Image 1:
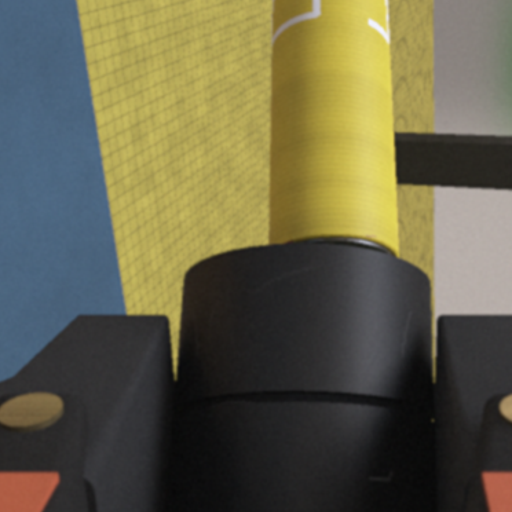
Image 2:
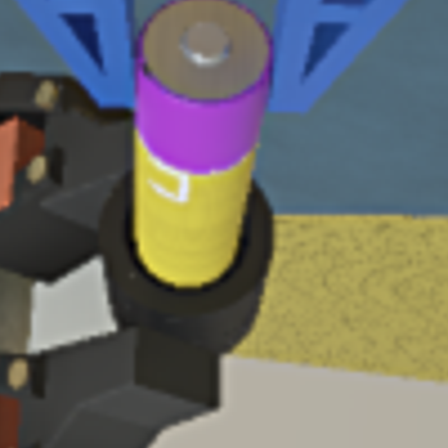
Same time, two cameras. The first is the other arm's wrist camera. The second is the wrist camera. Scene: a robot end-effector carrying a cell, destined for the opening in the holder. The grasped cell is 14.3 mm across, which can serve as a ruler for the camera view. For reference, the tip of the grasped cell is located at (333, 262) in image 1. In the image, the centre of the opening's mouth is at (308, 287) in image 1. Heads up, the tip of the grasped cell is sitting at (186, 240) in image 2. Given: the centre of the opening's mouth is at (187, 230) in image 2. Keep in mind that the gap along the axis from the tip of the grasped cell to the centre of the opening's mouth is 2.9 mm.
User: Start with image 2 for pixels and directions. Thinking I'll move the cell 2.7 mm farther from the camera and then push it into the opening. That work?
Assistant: Yes. It's already straight, so go ahead.
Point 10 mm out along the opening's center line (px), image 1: (310, 203)
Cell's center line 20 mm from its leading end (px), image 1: (331, 105)
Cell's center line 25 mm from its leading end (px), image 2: (195, 159)
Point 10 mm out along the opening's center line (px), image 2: (188, 203)
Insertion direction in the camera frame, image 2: [0.03, 0.24, 0.97]
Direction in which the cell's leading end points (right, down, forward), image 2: [0.01, 0.26, 0.97]
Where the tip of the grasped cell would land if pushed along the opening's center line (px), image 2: (186, 247)
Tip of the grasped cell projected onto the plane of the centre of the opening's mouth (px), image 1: (333, 287)
